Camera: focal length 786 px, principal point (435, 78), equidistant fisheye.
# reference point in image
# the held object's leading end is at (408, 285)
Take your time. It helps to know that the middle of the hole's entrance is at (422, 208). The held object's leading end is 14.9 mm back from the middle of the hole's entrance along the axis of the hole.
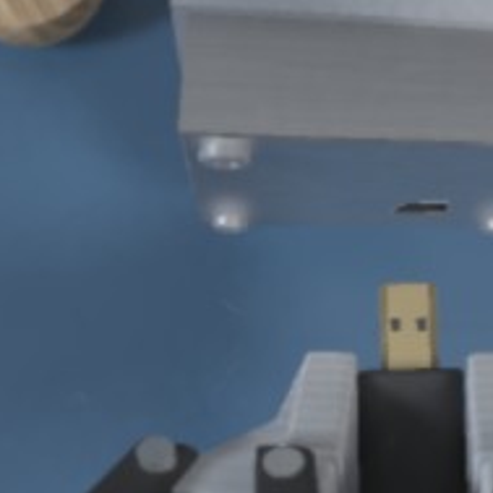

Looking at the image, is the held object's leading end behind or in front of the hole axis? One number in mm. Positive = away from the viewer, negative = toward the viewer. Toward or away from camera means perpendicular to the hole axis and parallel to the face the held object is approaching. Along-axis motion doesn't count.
-18.7

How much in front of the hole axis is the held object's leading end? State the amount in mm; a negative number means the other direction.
18.7

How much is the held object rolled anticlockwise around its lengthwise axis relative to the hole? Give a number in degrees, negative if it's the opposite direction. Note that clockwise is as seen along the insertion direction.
14

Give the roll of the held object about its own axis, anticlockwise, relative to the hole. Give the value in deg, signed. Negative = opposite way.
14
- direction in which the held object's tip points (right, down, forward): [-0.03, -0.94, 0.34]
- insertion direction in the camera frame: [-0.04, -0.93, 0.36]
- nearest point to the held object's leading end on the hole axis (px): (426, 296)
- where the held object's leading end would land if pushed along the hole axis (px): (404, 182)
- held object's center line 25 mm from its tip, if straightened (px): (415, 461)
